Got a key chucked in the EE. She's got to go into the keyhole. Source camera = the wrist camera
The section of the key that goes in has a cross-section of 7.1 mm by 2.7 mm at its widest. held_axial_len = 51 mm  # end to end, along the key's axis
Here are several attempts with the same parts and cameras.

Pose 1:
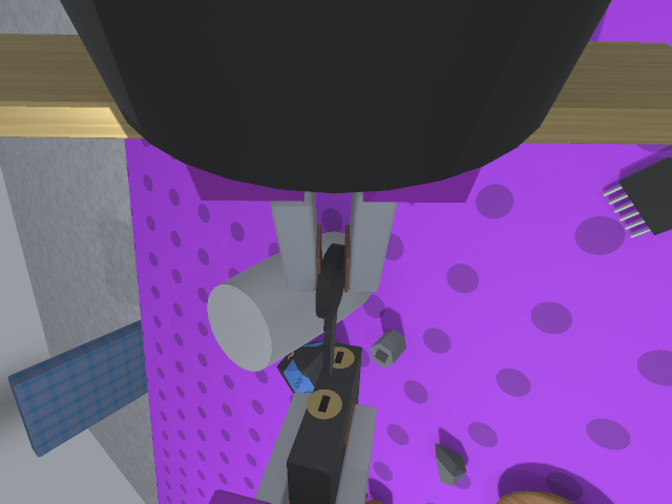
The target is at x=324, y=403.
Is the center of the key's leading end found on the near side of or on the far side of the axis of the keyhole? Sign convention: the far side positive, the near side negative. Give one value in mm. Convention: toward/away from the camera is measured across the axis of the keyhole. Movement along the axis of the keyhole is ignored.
2.5
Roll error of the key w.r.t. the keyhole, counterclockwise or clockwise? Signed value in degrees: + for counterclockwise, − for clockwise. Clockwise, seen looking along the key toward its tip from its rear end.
-2.0
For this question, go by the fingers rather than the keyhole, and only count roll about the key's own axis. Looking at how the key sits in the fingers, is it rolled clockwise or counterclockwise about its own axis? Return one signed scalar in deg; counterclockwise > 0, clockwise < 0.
-15.7

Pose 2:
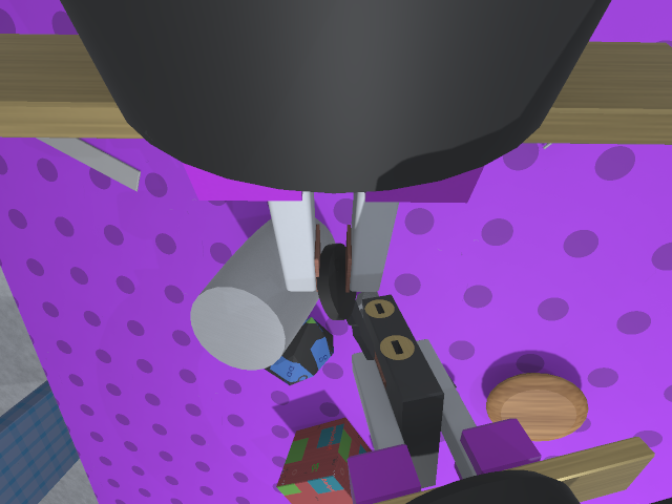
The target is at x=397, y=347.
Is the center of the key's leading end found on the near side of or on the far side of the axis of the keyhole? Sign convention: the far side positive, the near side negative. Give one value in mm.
-6.1
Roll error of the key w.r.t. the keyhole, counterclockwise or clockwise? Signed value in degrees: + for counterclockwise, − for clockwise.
-24.9
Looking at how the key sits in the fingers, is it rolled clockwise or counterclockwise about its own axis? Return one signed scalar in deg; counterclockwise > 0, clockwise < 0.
-14.2

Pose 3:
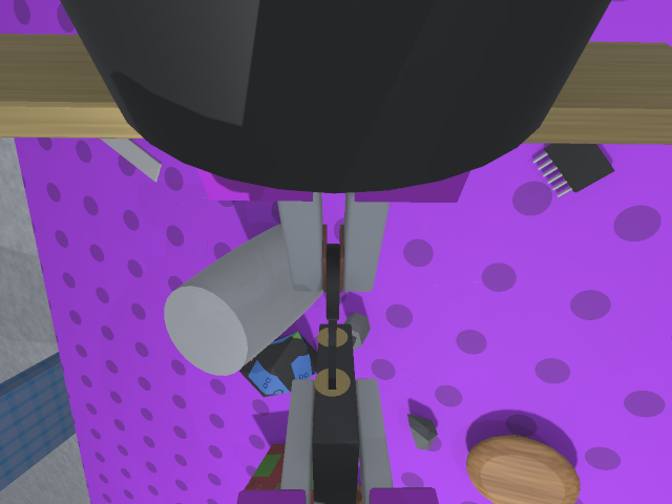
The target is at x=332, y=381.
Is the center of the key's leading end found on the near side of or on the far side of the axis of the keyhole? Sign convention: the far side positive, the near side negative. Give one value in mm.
0.0
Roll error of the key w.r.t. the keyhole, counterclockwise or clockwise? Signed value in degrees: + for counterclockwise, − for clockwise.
0.0
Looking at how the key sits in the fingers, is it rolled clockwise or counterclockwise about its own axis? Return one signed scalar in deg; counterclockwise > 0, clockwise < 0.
0.0

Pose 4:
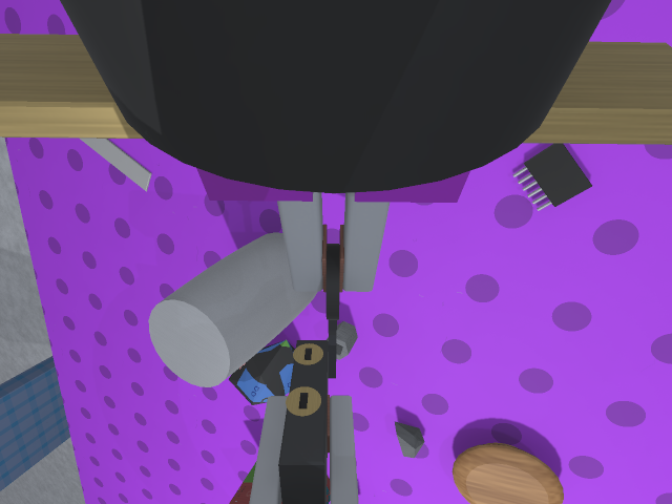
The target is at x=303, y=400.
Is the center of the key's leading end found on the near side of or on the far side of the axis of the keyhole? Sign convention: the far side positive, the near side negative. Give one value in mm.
0.6
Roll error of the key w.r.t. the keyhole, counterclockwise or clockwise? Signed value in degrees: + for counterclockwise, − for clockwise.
0.0
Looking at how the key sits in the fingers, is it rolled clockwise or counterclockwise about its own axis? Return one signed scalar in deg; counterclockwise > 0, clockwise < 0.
0.0

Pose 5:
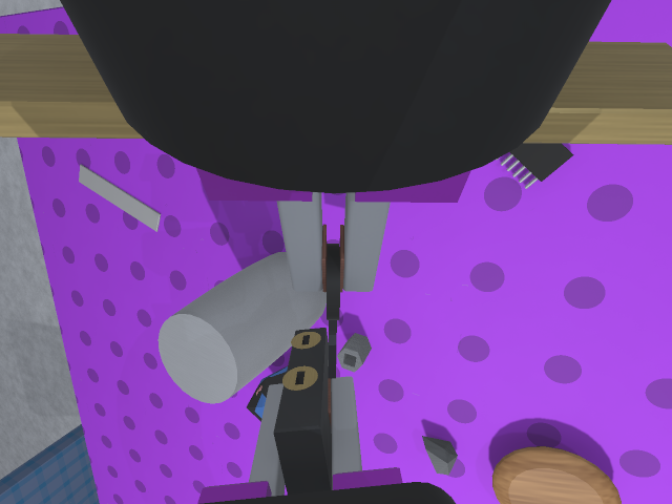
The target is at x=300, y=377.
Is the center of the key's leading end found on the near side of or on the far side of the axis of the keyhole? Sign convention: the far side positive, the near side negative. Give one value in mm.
-3.9
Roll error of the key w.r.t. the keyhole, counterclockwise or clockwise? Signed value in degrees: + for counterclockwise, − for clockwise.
0.9
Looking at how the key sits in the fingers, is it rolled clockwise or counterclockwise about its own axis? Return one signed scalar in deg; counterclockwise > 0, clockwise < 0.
0.9

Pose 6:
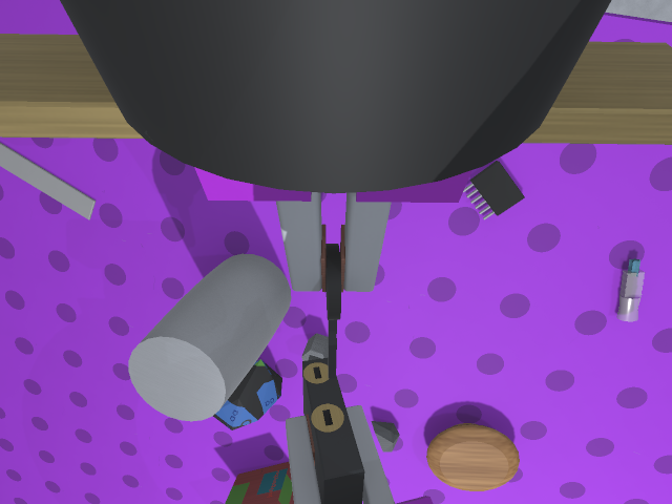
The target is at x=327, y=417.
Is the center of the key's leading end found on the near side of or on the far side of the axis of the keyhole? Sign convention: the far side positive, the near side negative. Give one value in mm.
-3.9
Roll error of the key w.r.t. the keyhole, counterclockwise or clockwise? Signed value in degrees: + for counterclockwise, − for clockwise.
-9.3
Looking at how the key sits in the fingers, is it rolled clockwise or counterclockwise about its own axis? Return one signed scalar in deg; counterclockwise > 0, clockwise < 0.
2.9

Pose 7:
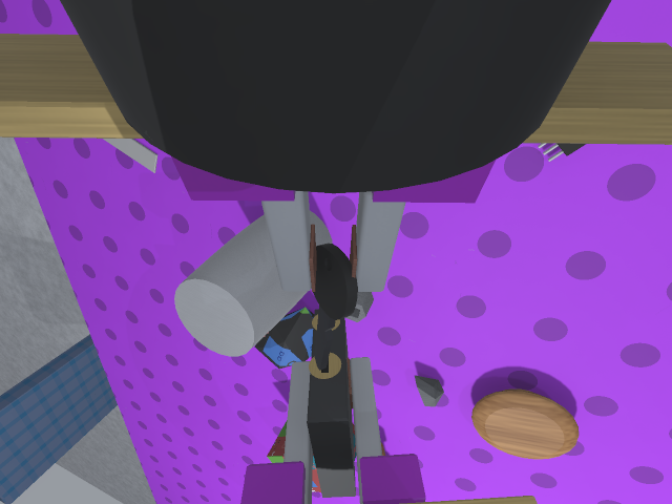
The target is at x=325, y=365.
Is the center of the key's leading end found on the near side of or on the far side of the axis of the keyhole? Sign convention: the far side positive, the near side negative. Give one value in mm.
-6.8
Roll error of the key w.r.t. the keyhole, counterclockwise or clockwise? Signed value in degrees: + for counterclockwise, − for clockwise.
31.1
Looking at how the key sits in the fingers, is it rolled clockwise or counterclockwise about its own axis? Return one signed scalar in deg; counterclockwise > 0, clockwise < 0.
31.4

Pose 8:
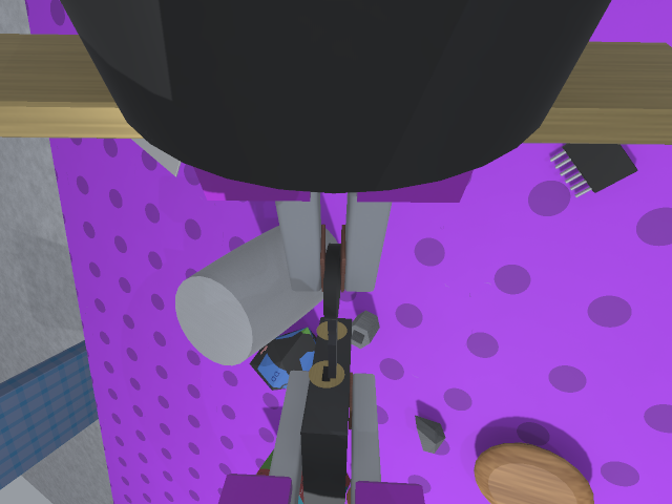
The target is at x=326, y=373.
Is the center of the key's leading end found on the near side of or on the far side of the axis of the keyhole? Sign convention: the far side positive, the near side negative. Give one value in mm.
-1.5
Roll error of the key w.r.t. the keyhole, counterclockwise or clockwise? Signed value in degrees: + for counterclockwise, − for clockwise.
-0.7
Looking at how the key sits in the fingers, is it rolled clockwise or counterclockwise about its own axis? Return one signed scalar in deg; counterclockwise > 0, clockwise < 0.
-4.6
